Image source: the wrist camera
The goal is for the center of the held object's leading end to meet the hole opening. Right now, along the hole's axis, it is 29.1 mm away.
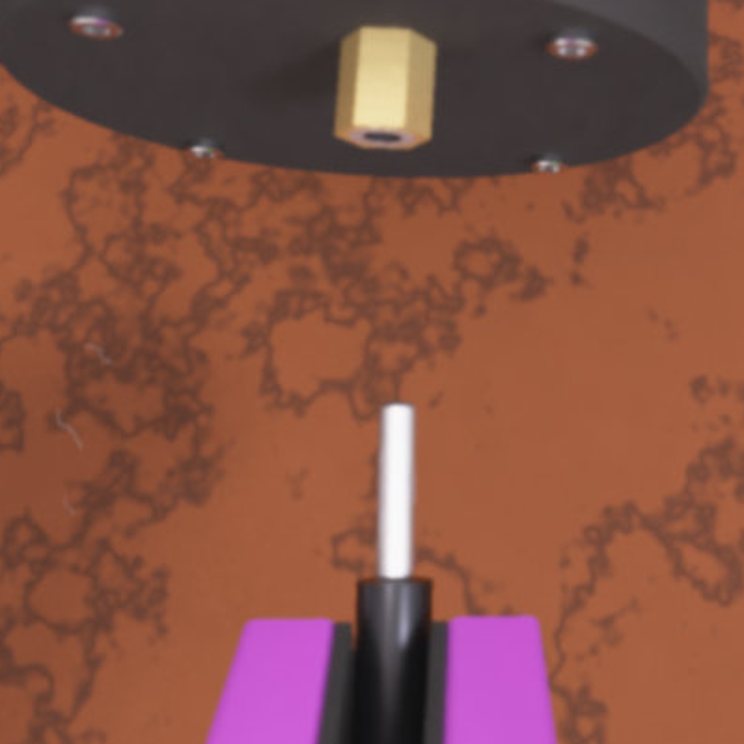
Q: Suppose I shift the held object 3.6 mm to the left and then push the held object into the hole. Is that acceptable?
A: No. Tilt the held object's back end 3° to the left, pivoting on its tip. Then make that move, and guide it straight in.
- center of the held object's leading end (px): (398, 402)
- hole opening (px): (382, 137)
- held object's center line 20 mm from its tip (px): (394, 600)
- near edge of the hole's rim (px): (382, 131)
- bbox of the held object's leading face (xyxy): [384, 401, 411, 402]
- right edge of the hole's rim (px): (402, 138)
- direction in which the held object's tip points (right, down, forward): [-0.01, -0.97, 0.24]
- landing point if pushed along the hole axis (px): (414, 139)
